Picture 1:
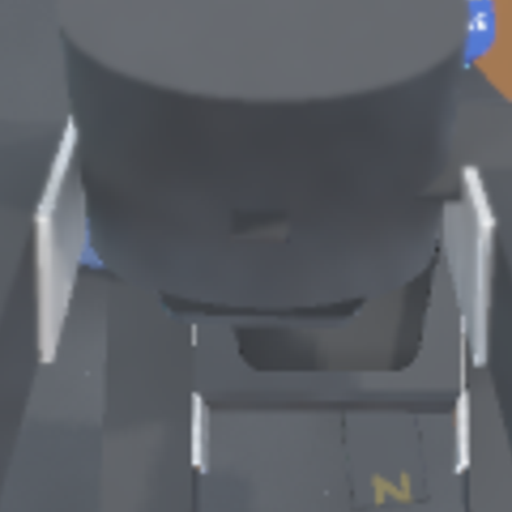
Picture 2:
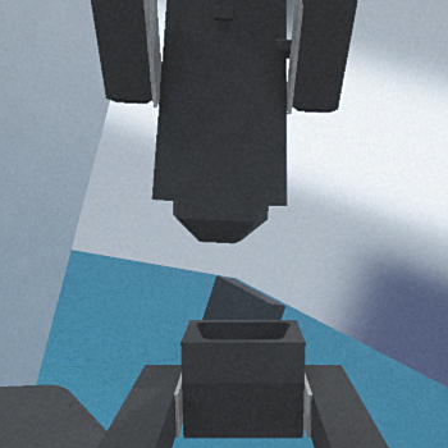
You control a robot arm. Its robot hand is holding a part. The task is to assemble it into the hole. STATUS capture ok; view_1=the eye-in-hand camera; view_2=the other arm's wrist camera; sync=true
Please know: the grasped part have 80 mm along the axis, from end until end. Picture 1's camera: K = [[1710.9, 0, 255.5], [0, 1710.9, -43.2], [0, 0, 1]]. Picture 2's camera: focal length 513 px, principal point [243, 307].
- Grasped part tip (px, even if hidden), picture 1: [262, 252]
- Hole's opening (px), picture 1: [327, 293]
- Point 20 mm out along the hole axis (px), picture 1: [325, 263]
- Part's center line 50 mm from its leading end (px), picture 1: [263, 134]
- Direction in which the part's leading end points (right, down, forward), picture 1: [0.00, 0.34, 0.94]
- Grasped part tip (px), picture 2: [217, 241]
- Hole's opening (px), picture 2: [243, 330]
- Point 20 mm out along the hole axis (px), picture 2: [243, 255]
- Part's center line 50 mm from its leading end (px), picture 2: [225, 29]
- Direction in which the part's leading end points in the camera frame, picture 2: [-0.05, 0.97, 0.22]
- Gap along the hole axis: 23.7 mm
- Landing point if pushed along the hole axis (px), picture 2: [218, 329]
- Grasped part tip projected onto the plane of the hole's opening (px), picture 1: [272, 289]

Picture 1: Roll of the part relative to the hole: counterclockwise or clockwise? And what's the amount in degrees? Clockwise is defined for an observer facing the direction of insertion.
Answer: Clockwise, 1 deg

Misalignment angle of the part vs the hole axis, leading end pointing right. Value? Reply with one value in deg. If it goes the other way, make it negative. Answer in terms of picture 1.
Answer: -3

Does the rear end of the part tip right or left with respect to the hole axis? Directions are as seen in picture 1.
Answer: Right

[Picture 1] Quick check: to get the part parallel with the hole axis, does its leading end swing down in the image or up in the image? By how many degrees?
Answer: 0 deg

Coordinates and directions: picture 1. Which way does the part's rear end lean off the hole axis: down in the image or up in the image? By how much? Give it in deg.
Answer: 0 deg

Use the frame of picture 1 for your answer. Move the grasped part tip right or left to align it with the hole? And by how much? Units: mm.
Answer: Right, 6.5 mm

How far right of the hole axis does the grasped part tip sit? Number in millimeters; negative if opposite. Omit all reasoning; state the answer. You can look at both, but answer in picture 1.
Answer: -6.5

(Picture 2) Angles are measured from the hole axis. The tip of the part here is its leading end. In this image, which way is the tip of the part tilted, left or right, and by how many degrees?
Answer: Left, 3 degrees
